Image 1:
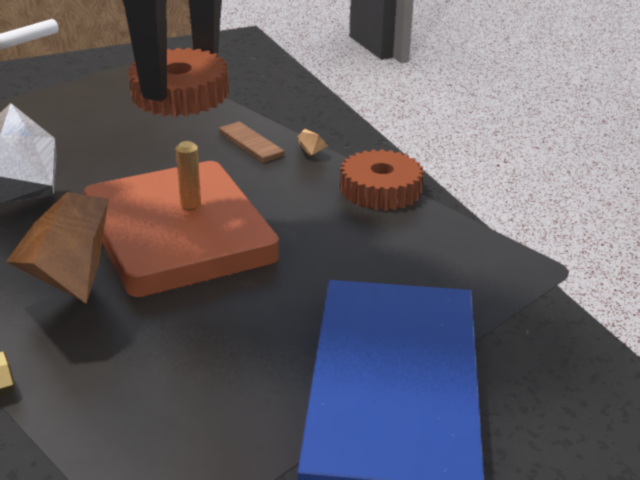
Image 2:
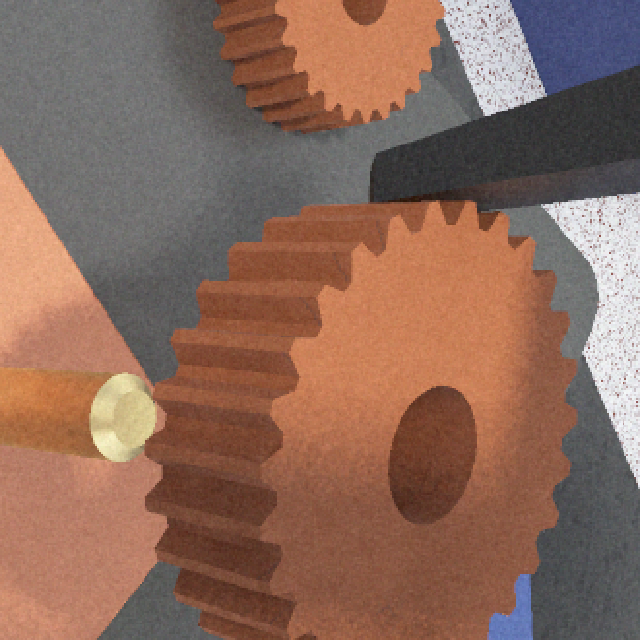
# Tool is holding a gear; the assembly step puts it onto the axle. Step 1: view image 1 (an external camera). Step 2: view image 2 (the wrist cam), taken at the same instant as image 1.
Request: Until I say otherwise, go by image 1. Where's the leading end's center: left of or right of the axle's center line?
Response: left
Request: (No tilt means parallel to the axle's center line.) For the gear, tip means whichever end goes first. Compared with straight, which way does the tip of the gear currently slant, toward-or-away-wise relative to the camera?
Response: Away from the camera
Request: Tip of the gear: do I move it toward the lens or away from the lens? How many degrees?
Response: Toward the lens, 3°
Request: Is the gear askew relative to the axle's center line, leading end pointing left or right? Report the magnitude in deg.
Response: 1 degree right
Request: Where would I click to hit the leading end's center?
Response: [180, 94]
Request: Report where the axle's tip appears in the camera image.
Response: [186, 144]
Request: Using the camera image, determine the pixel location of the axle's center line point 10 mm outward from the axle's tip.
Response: [185, 127]
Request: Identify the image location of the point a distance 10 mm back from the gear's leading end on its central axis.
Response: [178, 75]
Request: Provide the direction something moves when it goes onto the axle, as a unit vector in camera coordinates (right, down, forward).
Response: [-0.02, 0.84, 0.54]
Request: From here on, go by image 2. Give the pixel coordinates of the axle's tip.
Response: [134, 418]
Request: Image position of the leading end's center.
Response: [312, 436]
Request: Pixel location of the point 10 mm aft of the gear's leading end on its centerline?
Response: [395, 449]
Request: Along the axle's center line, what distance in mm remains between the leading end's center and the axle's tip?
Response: 28 mm
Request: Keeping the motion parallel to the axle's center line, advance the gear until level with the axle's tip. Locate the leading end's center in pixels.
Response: [127, 418]
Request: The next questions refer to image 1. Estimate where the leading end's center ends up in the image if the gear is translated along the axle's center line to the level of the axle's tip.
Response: [184, 143]
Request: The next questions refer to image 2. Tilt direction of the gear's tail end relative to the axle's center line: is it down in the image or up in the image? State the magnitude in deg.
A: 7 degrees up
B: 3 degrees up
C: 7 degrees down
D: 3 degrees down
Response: D
